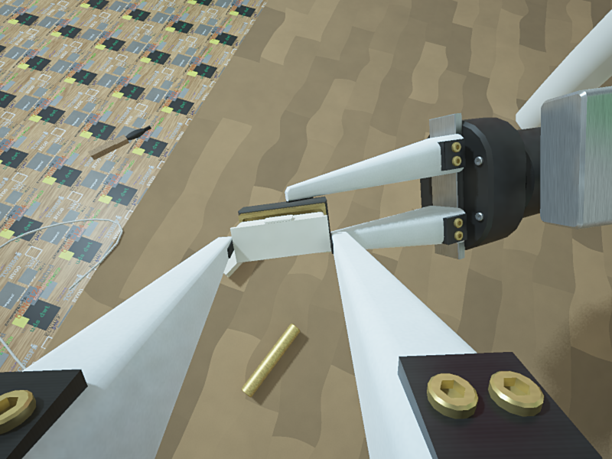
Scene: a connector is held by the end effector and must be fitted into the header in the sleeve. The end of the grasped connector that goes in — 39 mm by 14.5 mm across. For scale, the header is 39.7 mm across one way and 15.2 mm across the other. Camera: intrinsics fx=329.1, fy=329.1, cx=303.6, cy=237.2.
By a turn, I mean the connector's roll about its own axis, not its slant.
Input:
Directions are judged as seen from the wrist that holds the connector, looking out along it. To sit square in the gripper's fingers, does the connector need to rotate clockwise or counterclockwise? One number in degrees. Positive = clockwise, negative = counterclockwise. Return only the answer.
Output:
+5
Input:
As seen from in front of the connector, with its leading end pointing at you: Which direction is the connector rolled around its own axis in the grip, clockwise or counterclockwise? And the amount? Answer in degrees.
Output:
Clockwise, 5 degrees
